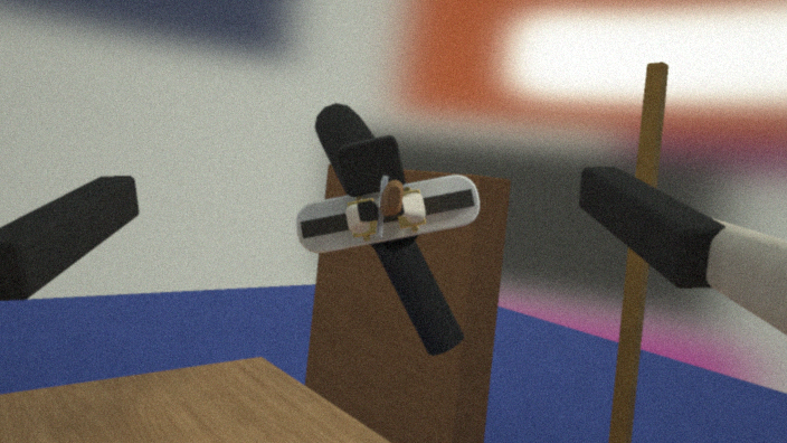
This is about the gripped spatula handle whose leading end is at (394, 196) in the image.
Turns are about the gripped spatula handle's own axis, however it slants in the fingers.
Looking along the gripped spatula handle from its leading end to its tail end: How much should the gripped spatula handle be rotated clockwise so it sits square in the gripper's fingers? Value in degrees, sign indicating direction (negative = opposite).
-17

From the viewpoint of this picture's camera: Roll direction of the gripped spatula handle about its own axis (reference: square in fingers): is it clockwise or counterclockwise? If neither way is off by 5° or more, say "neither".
clockwise

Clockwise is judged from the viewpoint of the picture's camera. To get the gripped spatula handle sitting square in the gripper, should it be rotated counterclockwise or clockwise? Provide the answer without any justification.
counterclockwise
